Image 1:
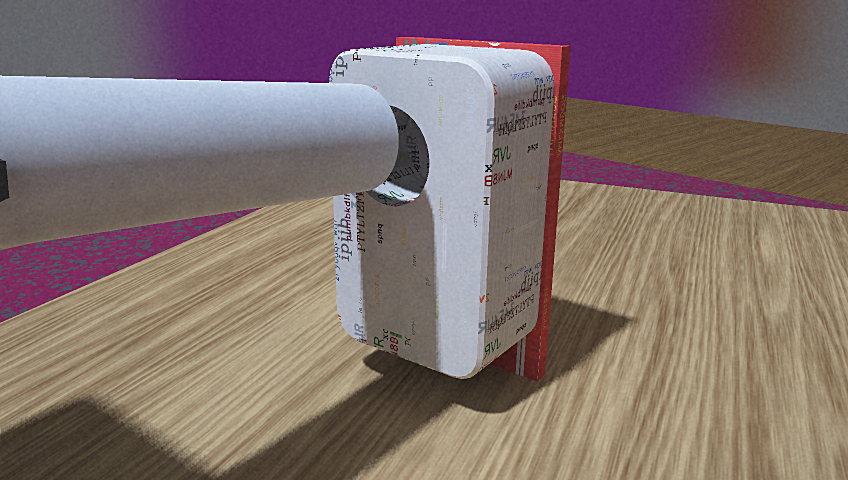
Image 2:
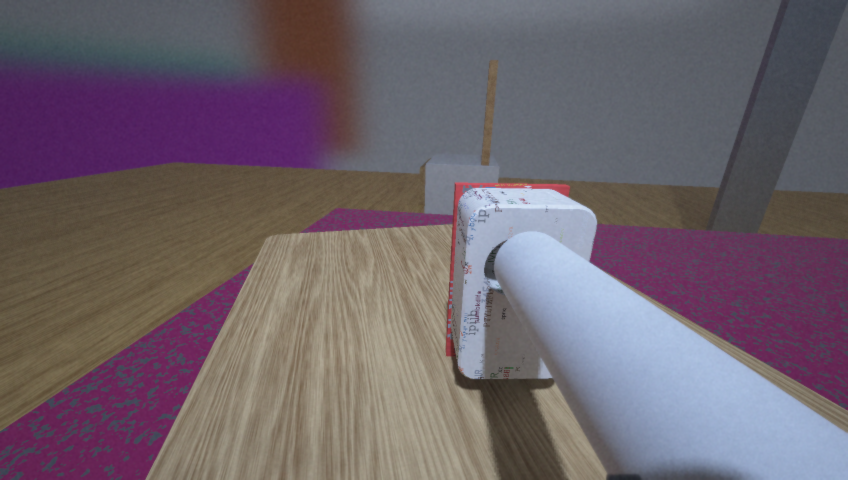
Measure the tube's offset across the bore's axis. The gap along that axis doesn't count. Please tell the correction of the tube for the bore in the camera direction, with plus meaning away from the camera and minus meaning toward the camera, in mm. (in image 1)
+2.6 mm
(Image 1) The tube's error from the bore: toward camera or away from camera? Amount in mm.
Toward camera, 2.6 mm.
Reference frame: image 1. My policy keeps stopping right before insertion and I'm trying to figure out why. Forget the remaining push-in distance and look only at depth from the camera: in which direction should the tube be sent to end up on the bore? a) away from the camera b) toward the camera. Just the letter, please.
a
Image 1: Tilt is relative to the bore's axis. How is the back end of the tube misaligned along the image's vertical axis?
Tilted up
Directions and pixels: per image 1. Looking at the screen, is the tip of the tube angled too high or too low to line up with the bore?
Too low
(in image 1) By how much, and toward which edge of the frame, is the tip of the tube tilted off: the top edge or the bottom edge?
6° toward the bottom edge
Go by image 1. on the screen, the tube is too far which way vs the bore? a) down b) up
b
